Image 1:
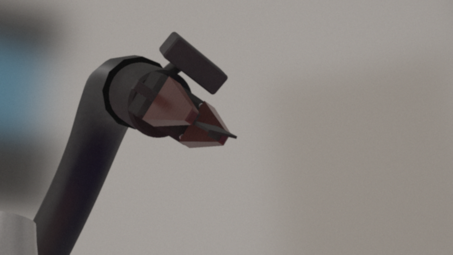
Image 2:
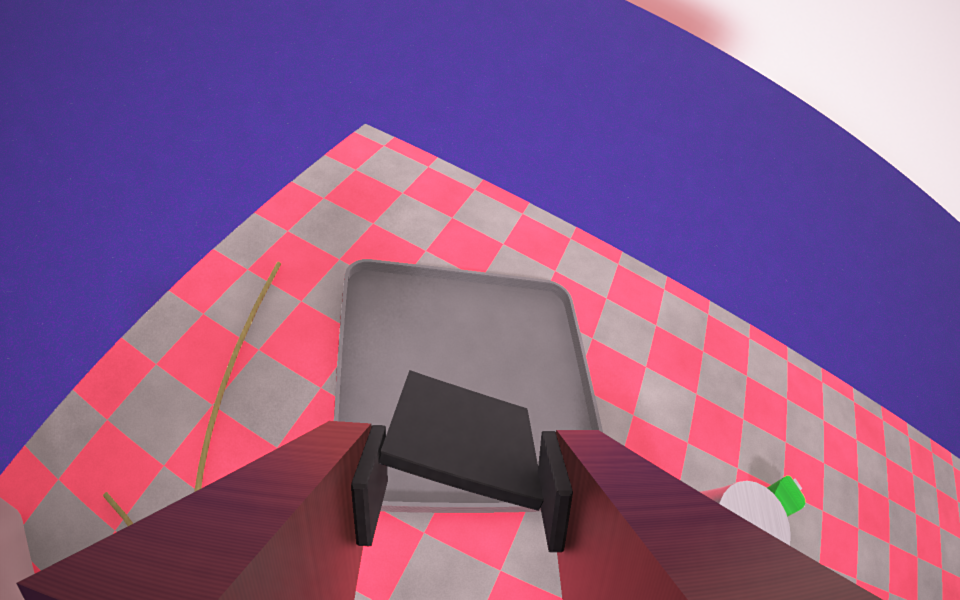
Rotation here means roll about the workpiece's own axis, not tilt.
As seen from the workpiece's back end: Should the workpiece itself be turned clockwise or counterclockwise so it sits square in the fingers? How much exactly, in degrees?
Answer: 17° counterclockwise

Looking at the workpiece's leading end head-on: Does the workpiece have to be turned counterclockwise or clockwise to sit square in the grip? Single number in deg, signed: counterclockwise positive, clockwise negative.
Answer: -17

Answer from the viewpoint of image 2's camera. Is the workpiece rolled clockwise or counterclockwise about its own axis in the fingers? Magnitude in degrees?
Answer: 17° clockwise

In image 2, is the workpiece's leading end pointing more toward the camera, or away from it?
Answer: Away
